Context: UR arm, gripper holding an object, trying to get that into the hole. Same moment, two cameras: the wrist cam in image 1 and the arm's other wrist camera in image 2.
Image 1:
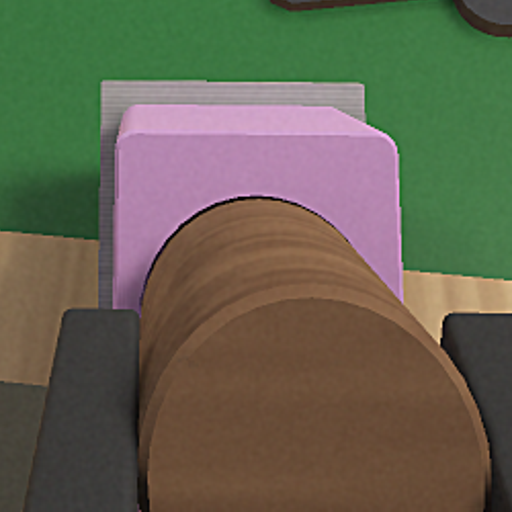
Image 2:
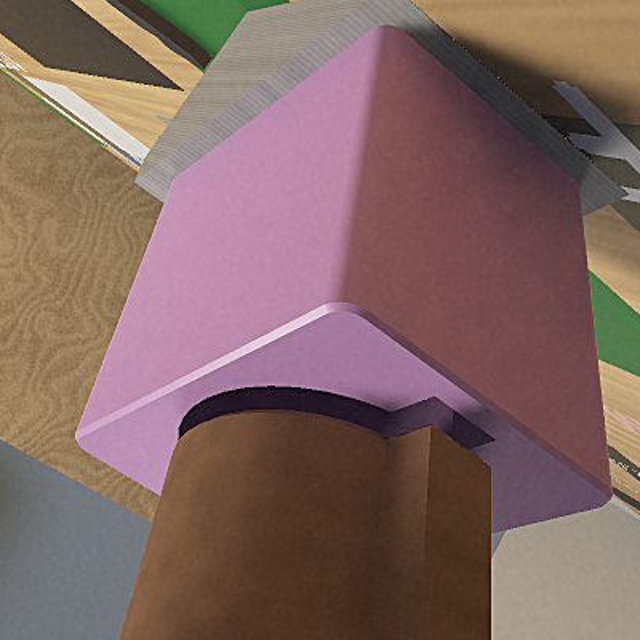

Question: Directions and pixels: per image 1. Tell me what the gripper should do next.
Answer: It's lined up and straight, so guide it straight in.
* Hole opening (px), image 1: [258, 323]
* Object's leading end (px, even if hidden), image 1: [260, 324]
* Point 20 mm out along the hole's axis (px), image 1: [284, 393]
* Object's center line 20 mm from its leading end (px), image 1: [286, 396]
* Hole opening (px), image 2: [317, 469]
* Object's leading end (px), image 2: [313, 486]
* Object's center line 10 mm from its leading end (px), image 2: [291, 628]
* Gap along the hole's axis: 1 mm
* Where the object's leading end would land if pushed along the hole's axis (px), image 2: [316, 470]
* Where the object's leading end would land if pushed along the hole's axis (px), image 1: [258, 321]
